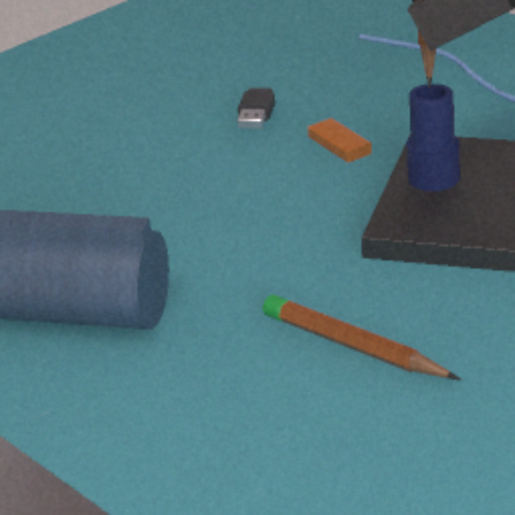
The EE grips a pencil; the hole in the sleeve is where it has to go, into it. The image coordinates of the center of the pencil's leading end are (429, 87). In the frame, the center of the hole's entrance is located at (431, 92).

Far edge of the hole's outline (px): (431, 86)
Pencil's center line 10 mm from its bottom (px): (429, 65)
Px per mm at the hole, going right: 2.4
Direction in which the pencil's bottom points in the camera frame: [0.07, 0.86, 0.50]
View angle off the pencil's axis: 65 degrees
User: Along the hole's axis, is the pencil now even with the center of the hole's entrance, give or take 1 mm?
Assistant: No
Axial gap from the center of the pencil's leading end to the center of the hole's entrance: 3.1 mm
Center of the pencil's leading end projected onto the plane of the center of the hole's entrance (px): (429, 94)
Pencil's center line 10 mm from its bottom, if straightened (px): (428, 66)
